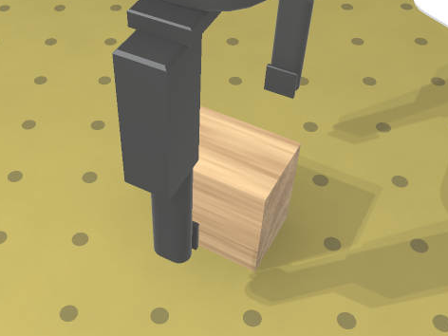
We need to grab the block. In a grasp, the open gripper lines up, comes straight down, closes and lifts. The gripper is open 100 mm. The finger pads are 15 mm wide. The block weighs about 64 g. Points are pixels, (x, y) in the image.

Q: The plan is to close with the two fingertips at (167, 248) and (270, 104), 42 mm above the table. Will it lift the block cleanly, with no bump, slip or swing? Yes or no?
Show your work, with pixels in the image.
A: Way in: clear.
The fingers overlap it by 10 mm from their tips.
Width at the pads: 37 mm
Once gripped, the pads press on it head-on.
Weight: about 64 g
Center of mass: (224, 186), 1 mm horizontally from the middle of where it's gripped
The pads can hold that.
Answer: Yes
